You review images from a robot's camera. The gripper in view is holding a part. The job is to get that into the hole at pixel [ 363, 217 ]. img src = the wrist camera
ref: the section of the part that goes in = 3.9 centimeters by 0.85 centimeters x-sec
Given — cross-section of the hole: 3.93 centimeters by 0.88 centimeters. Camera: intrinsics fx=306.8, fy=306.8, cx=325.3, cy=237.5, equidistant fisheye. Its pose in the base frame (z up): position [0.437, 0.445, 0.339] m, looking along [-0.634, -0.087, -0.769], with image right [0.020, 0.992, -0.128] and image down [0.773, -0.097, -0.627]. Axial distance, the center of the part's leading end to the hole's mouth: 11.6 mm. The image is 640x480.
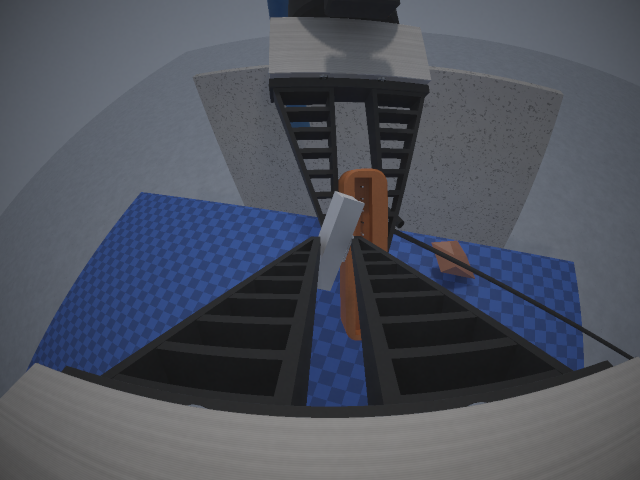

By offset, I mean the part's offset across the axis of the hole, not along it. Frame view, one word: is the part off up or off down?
down
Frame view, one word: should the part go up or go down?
up
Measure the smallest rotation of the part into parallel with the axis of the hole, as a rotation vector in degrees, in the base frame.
[5, -12, -2]
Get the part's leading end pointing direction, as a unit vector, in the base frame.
[-0.86, -0.27, -0.44]
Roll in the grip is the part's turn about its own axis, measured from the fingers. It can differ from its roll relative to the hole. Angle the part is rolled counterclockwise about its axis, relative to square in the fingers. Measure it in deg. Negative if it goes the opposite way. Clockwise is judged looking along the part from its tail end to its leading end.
-22
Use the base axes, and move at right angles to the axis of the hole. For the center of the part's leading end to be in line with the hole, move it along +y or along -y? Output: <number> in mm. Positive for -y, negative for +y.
-19.3
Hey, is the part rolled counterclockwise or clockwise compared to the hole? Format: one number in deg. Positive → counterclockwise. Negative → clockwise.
-20
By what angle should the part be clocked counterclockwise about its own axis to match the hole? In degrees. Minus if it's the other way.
20
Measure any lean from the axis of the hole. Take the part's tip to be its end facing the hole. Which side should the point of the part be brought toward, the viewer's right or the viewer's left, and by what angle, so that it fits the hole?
The viewer's right, 6°
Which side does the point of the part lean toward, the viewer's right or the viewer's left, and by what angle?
The viewer's left, 6°
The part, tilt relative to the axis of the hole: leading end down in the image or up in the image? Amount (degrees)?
11° up
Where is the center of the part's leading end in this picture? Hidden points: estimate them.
[328, 234]
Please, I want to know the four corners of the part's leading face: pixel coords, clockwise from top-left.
[334, 190], [352, 196], [322, 273], [306, 270]
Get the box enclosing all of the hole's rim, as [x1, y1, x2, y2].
[354, 177, 372, 256]
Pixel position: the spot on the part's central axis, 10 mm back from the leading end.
[334, 242]
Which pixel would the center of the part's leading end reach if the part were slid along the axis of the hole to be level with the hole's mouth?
[325, 230]
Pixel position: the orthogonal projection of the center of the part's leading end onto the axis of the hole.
[370, 220]
